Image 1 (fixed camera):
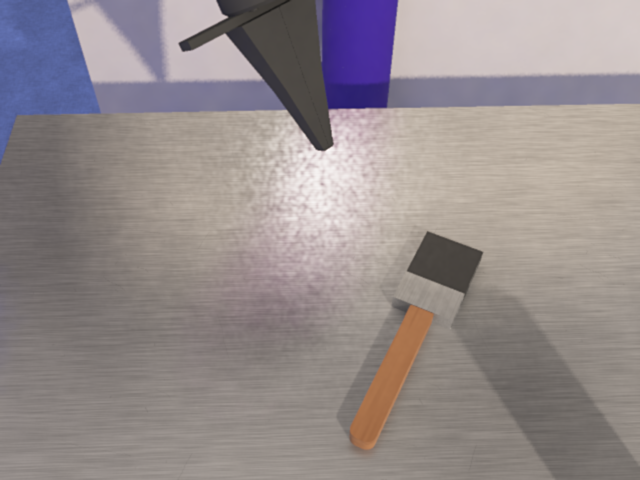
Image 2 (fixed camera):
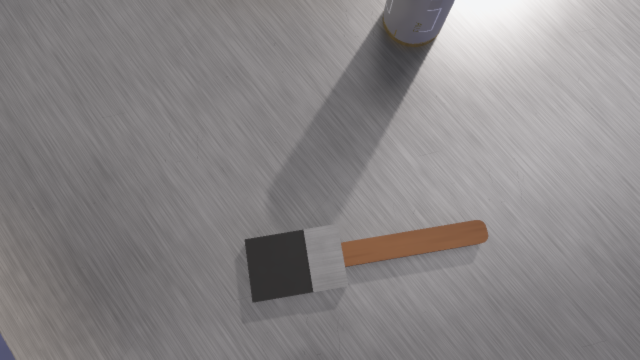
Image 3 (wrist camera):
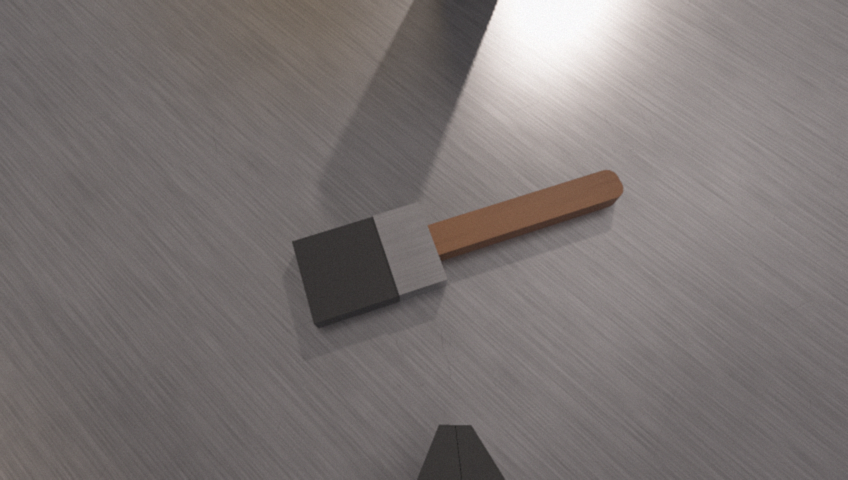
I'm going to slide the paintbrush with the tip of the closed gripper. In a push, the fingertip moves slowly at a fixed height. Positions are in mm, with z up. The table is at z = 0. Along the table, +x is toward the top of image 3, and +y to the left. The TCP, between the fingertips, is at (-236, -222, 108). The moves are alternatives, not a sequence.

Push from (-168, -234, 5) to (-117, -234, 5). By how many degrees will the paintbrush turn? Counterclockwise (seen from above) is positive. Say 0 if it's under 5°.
18

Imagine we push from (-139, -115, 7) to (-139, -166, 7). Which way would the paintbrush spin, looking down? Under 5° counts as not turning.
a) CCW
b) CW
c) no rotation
c

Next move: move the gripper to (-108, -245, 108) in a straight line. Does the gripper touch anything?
No

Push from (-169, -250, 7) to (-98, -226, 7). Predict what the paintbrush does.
It slides, and turns counterclockwise by about 35° (seen from above).

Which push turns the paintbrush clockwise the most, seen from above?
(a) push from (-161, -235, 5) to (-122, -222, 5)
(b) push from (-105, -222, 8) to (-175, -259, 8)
(b)

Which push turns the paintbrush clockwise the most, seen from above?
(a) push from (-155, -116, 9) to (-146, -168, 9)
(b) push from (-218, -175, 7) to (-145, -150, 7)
(b)

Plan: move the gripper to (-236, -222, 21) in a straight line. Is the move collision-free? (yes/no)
yes
